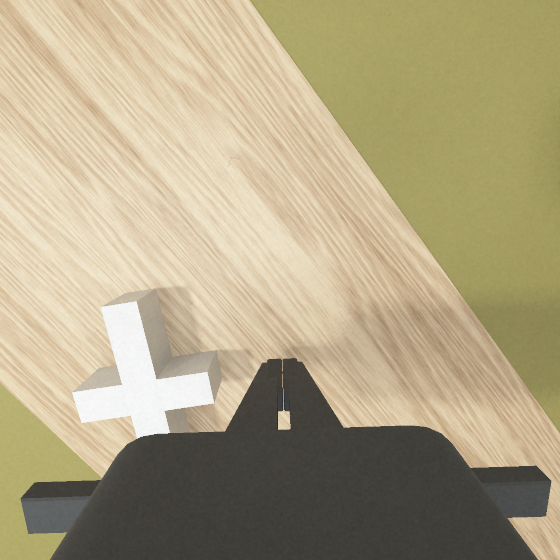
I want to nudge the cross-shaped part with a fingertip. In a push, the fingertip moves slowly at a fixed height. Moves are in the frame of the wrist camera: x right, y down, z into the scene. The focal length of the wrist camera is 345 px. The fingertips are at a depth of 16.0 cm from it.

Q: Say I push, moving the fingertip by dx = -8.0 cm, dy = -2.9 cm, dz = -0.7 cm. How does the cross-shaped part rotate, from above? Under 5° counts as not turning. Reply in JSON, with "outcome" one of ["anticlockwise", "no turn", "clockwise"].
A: {"outcome": "anticlockwise"}

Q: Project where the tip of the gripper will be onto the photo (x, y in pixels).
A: [102, 305]

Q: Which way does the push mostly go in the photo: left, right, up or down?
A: left
